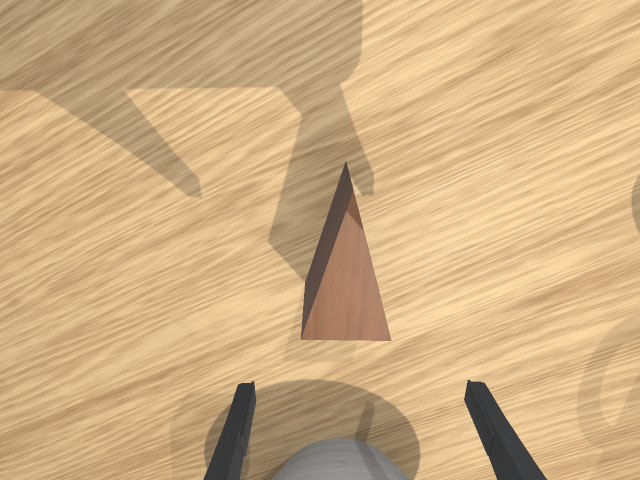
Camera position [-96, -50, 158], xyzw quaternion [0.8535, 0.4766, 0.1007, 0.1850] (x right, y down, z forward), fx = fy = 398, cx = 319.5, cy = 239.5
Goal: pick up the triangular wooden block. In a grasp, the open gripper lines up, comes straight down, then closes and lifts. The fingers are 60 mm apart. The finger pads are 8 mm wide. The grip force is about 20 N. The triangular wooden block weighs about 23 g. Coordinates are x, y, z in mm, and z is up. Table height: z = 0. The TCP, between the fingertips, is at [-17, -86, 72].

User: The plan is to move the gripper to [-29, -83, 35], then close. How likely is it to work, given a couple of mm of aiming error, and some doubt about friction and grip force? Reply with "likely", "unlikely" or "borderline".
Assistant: likely

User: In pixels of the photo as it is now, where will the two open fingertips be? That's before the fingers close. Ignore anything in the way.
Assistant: [258, 290] and [426, 288]

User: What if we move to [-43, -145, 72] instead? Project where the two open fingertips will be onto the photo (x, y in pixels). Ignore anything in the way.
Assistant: [40, 413] and [242, 412]

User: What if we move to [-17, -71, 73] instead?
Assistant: [298, 372] and [517, 371]
